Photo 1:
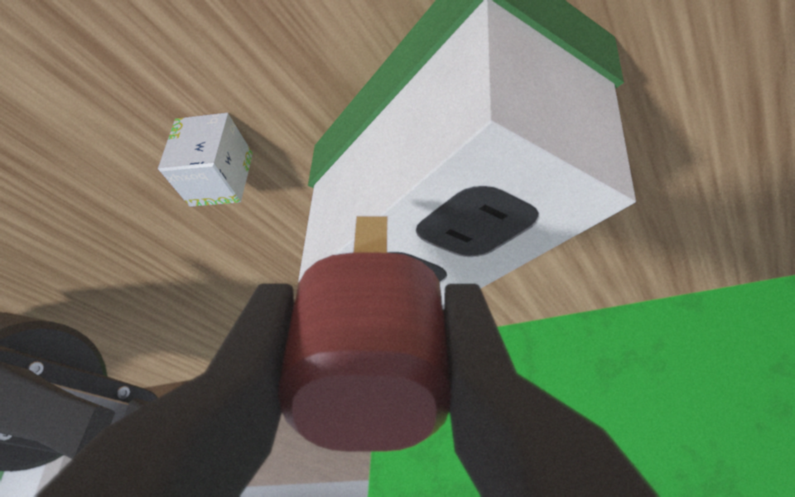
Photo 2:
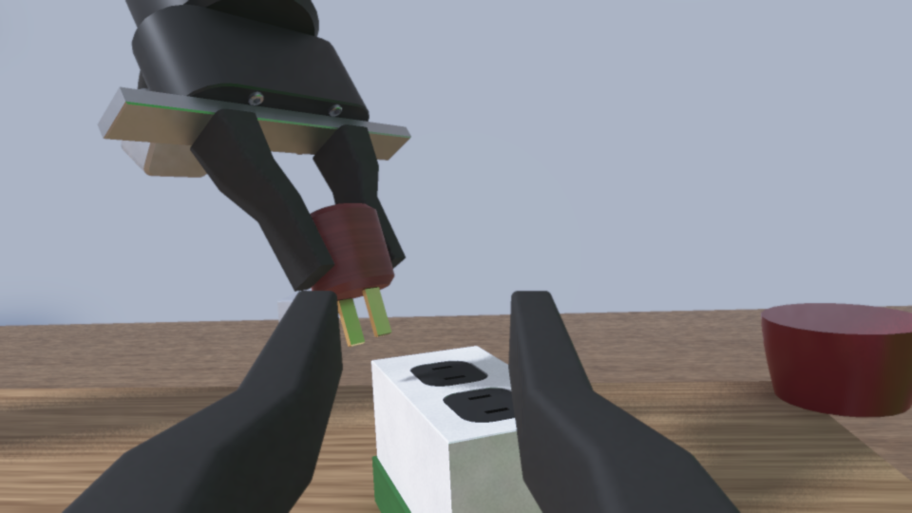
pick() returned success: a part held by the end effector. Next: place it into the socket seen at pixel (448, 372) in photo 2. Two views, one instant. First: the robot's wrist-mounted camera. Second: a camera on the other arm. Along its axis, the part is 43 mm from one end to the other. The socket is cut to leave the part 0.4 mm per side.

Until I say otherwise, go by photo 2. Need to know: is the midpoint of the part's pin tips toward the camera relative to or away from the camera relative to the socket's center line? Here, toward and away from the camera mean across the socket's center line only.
Toward
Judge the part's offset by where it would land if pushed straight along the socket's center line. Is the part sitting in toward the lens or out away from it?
in
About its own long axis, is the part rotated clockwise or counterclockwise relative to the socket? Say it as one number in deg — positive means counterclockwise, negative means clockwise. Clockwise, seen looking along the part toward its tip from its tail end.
34
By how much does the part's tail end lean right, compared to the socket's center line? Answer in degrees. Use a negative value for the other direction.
-13
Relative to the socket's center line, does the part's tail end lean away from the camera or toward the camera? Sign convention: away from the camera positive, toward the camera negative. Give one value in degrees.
16
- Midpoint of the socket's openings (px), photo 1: (475, 224)
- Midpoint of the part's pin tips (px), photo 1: (372, 243)
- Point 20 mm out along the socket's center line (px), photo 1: (476, 299)
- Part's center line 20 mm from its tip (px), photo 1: (369, 310)
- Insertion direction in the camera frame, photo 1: [0.06, -0.85, 0.52]
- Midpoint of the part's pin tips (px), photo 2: (370, 340)
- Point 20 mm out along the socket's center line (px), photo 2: (445, 314)
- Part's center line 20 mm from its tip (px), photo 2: (353, 280)
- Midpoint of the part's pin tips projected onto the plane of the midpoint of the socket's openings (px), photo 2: (372, 385)
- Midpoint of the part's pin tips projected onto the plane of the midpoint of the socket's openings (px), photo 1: (378, 186)
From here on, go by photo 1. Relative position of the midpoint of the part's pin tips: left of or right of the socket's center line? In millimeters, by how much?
22.5 mm left
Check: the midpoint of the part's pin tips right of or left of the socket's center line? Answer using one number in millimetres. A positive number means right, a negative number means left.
-22.5
